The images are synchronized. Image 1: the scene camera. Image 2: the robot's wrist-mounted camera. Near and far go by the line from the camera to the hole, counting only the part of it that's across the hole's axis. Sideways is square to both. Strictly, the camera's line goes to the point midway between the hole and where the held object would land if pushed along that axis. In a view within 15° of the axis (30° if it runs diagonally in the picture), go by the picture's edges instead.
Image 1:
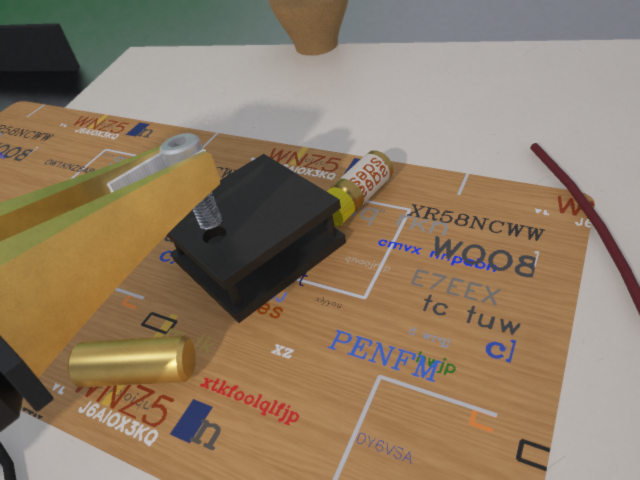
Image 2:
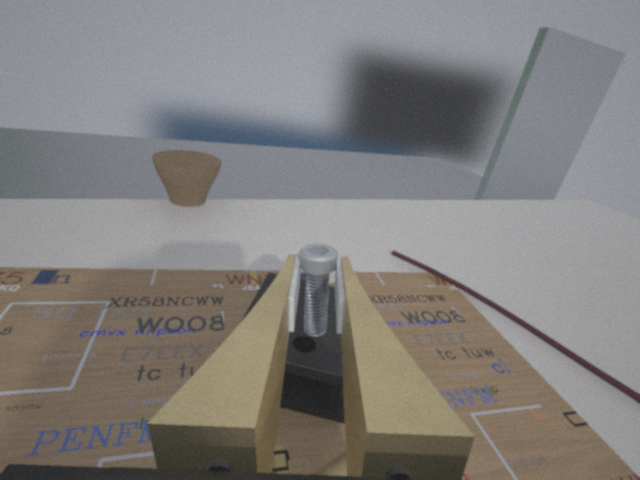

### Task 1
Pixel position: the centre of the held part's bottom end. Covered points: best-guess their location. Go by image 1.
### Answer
(211, 222)
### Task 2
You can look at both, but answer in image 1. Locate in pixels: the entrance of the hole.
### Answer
(214, 235)
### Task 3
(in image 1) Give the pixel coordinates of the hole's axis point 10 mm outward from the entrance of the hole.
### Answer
(209, 221)
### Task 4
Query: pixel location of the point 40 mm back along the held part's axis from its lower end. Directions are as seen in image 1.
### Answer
(183, 154)
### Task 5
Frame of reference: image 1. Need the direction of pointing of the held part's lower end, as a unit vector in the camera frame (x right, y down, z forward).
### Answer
[0.20, 0.78, 0.59]
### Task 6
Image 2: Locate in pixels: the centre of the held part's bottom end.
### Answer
(315, 329)
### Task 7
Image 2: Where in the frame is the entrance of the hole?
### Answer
(304, 343)
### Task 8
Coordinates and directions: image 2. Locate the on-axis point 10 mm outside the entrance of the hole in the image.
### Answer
(307, 329)
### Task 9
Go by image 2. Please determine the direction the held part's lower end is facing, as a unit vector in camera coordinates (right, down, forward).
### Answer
[-0.04, 0.91, 0.41]
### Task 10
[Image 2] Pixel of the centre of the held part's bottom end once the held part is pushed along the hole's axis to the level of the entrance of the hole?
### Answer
(311, 346)
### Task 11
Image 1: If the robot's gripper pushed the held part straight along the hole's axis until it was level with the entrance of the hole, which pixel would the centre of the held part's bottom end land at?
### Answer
(217, 239)
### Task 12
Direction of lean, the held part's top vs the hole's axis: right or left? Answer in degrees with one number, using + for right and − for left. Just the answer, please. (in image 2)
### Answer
-8
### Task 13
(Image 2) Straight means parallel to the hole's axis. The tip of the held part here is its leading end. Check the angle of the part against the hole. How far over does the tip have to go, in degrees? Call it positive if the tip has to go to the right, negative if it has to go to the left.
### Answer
-8°
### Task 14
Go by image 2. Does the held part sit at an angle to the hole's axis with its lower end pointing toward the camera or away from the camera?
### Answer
toward
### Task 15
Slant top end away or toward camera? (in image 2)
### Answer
toward
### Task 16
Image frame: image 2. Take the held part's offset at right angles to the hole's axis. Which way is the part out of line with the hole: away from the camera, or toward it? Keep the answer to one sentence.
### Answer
It is out of line toward the camera.
